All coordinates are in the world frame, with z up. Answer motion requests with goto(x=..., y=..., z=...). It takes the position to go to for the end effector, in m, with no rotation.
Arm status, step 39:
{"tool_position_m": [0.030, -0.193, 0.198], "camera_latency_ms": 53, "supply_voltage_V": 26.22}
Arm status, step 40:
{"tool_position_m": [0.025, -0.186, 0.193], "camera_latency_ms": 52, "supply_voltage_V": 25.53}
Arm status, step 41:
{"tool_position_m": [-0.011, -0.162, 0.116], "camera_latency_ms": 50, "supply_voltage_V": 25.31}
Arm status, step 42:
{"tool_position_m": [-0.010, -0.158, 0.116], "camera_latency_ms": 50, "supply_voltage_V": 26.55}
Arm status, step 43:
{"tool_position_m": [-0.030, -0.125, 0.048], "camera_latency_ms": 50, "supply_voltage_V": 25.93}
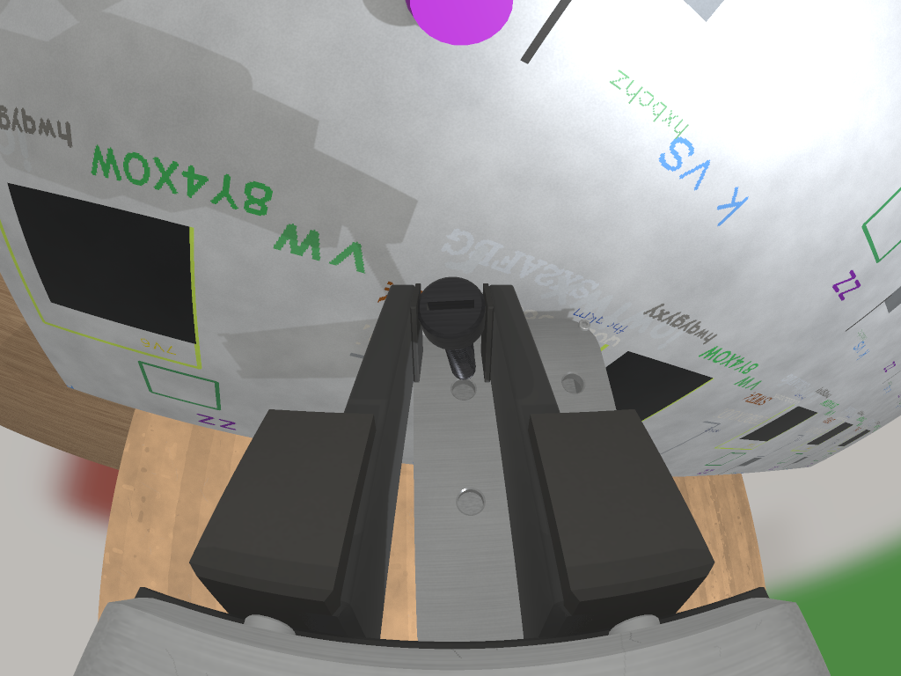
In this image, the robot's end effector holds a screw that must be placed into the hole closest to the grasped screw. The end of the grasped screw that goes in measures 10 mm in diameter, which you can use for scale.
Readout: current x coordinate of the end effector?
-0.030 m
